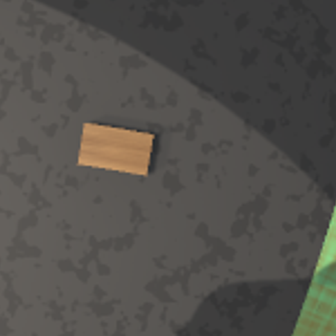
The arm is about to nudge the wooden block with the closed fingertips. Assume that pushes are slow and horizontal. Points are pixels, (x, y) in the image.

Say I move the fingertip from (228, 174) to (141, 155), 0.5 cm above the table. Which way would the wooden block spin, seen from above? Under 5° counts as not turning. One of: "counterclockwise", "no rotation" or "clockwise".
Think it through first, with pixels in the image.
In the image, it goes mostly left.
The center of mass is at (114, 149).
The push's line passes through the center of mass.
Pushing left, through the center of mass, slides it with almost no turn.
Answer: no rotation
